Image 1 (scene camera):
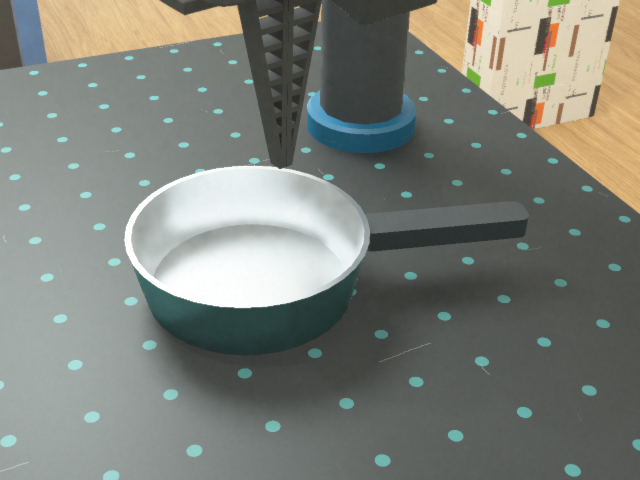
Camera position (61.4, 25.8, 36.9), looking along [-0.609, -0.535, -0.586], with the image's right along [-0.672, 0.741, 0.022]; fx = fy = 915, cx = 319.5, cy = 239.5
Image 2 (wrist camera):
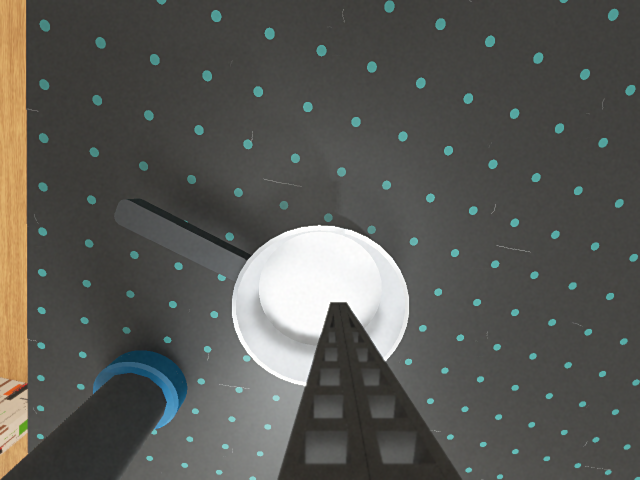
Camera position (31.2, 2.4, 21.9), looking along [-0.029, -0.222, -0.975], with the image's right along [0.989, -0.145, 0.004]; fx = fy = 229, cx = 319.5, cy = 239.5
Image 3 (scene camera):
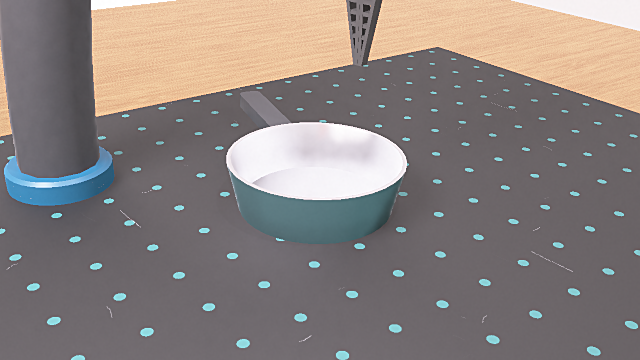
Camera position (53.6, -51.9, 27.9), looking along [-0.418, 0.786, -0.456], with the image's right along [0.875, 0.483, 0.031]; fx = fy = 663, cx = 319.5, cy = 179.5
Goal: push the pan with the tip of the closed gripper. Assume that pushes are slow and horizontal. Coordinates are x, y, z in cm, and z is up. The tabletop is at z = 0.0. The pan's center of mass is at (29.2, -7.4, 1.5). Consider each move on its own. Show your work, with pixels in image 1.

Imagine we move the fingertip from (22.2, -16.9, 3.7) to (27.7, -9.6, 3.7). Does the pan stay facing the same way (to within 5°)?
Center of mass: (261, 265)
Path: (238, 143) to (253, 214)
Looking along the push, its line passes 0.1 cm right of the center of mass.
That leaves almost no lever to turn it.
Answer: Yes

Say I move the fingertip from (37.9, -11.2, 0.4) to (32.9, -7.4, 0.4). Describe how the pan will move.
Center of mass: (261, 265)
Path: (115, 315) to (219, 304)
Looking along the push, its line passes 2.2 cm right of the center of mass.
Pushing on the right turns it counterclockwise.
Answer: It slides, and turns counterclockwise by about 15° (seen from above).
